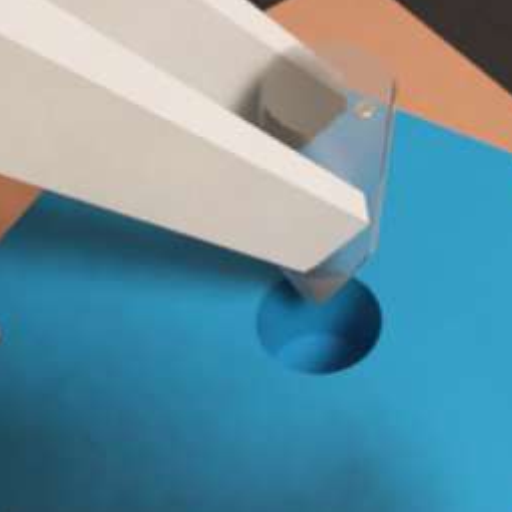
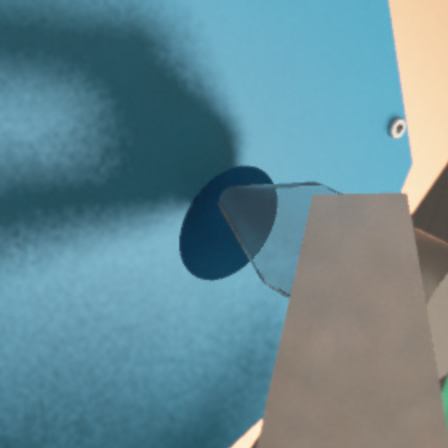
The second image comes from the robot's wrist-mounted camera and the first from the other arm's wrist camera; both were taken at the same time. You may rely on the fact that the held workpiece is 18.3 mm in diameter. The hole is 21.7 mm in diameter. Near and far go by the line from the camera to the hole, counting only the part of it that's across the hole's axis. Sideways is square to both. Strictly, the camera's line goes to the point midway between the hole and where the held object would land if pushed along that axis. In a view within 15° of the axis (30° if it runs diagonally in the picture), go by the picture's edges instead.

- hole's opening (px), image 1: (319, 320)
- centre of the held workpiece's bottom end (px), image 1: (316, 293)
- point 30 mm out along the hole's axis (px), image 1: (314, 204)
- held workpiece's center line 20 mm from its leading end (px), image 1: (320, 218)
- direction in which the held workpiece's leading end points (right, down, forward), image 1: [-0.03, 0.49, 0.87]
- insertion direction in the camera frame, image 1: [0.03, 0.48, 0.87]
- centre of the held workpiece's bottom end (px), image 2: (228, 198)
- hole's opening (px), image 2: (230, 223)
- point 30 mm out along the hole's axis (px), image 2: (352, 303)
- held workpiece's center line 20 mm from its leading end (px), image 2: (312, 244)
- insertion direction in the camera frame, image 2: [-0.69, -0.31, 0.66]
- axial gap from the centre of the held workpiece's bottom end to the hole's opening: 0 mm
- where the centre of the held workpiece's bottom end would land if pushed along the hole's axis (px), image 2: (227, 198)
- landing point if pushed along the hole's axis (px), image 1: (316, 294)

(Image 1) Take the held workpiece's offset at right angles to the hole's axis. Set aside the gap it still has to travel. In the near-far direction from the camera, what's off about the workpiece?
It's too far from the camera.

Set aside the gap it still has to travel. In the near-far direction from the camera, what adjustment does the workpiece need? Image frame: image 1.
Move it nearer the camera.

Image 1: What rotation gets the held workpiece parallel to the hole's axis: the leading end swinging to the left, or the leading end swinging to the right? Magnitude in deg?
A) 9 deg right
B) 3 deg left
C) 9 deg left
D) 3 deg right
D

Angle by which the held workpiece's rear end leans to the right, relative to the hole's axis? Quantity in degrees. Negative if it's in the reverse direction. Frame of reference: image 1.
3
